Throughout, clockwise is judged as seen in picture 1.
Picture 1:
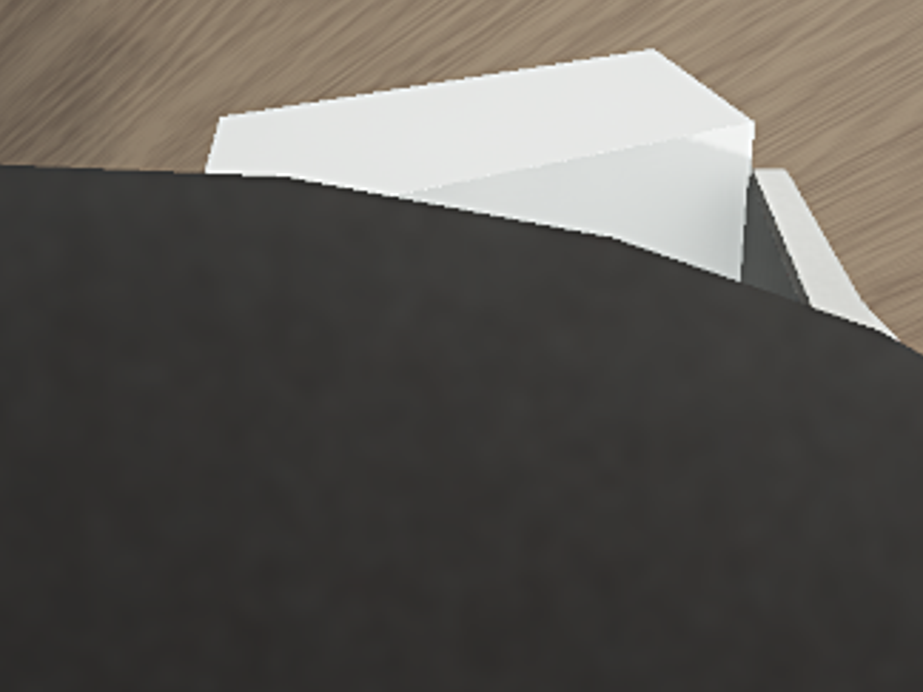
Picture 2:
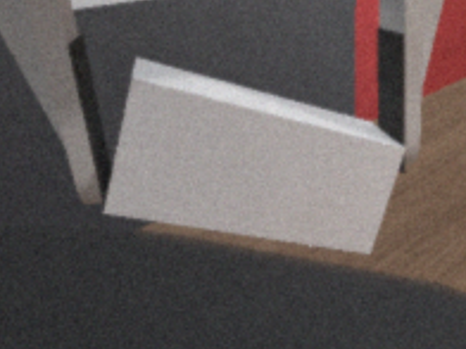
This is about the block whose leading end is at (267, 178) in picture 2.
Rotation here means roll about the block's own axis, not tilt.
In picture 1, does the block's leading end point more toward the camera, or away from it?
Away

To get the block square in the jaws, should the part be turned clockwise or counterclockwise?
Clockwise
